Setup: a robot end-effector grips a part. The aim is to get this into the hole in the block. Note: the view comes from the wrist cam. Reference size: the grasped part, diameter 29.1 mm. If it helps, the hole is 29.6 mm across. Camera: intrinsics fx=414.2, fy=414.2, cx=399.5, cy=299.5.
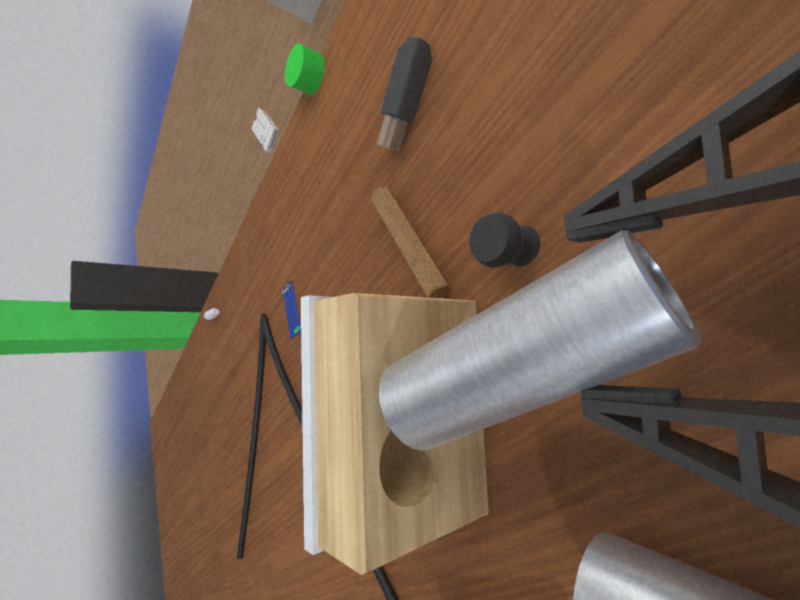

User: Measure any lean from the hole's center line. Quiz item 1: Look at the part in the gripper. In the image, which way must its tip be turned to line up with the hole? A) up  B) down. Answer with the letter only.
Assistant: A
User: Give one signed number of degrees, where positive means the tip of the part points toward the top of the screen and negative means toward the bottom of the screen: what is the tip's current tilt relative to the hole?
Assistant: -23
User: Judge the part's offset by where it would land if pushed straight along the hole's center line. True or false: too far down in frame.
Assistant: False
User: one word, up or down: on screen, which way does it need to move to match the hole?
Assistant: down
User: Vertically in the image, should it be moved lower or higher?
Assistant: Lower
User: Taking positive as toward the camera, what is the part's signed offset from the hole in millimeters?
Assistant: +11 mm
